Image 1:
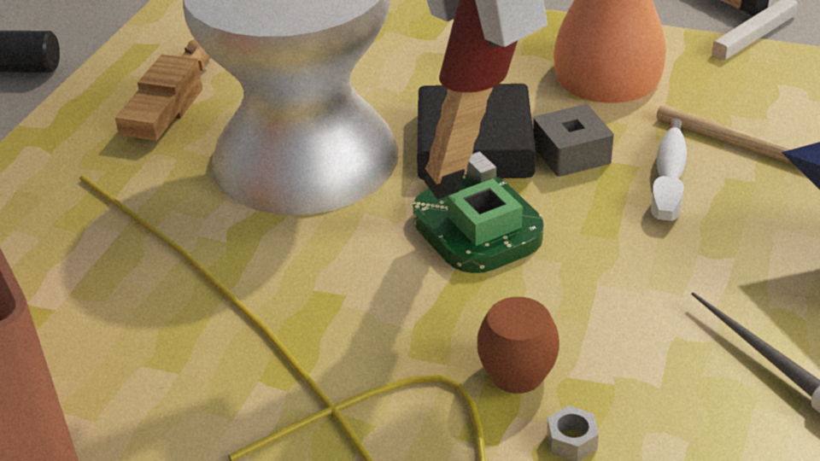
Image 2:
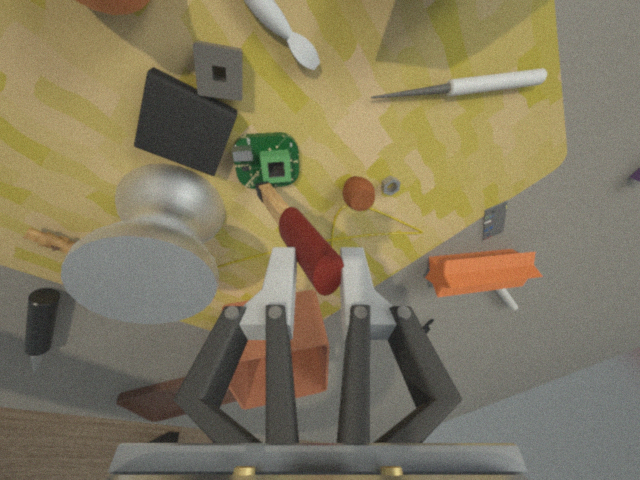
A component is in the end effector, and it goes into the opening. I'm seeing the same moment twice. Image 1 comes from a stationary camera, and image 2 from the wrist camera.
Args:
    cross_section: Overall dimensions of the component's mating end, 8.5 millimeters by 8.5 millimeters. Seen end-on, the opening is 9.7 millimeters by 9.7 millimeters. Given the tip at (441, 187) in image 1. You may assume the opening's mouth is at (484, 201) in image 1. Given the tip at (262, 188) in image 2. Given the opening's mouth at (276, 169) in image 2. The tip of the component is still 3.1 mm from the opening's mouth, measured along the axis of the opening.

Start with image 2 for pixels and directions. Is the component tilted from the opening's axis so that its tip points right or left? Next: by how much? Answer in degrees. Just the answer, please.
left, 15 degrees
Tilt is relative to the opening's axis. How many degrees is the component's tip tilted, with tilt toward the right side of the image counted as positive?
-15°
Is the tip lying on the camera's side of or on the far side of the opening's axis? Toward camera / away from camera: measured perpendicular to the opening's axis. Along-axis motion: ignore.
far side
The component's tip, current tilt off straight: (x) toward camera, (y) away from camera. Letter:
y
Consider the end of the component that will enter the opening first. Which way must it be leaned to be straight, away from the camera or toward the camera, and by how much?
Toward the camera, 5°
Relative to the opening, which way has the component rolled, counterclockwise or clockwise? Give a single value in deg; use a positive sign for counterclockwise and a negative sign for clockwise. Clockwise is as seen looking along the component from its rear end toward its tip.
2
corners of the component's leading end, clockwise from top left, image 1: (424, 182), (444, 175), (457, 192), (437, 199)
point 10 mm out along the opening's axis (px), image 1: (484, 176)
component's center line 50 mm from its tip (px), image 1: (472, 77)
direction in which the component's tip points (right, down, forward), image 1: [-0.17, 0.64, 0.75]
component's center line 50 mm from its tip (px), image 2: (291, 225)
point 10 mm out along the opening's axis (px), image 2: (277, 177)
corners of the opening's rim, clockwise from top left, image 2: (267, 163), (283, 162), (284, 176), (269, 177)
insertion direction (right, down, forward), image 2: [-0.20, -0.65, 0.73]
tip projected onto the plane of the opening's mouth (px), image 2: (261, 185)
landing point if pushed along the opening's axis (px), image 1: (441, 194)
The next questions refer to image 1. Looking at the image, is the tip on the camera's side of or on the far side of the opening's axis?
far side
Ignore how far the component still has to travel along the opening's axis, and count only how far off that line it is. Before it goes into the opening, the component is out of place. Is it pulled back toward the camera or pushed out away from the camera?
Pushed out
